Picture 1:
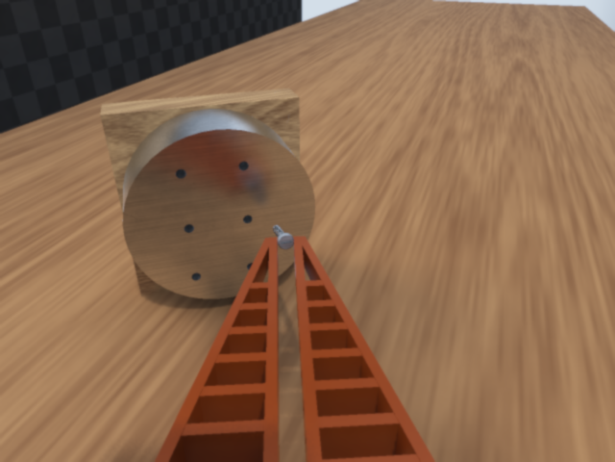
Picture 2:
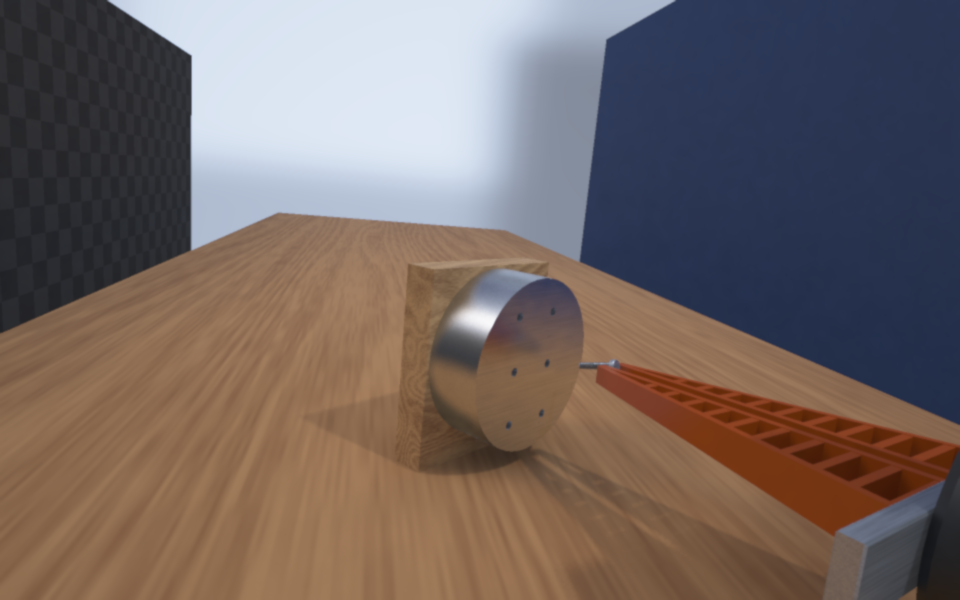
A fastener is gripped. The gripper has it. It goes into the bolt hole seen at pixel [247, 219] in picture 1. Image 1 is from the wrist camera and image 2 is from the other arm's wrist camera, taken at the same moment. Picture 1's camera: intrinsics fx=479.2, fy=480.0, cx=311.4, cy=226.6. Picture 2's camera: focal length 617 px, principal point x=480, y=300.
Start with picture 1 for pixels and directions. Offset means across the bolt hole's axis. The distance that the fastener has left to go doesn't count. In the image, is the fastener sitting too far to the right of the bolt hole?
Yes

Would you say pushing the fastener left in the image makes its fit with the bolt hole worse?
No

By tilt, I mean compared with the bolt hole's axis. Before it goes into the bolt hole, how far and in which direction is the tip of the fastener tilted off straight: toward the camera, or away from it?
15° away from the camera
